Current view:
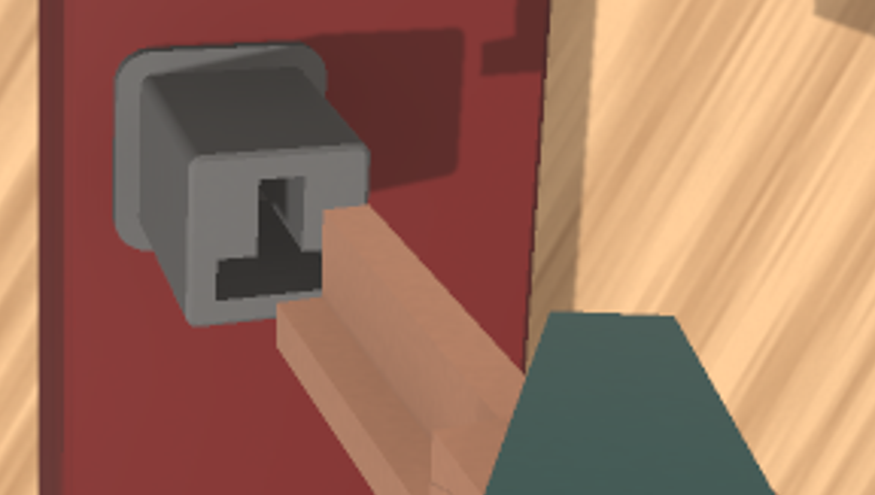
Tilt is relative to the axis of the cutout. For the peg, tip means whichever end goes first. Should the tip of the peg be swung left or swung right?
It should be swung right.
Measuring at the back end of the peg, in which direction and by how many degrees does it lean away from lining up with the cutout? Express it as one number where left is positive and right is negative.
-2°
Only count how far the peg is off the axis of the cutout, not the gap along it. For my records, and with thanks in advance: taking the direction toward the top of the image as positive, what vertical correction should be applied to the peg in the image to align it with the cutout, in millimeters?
-5.0 mm
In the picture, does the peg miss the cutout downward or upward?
It misses upward in the picture.
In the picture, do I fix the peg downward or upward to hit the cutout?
Fix it downward in the picture.
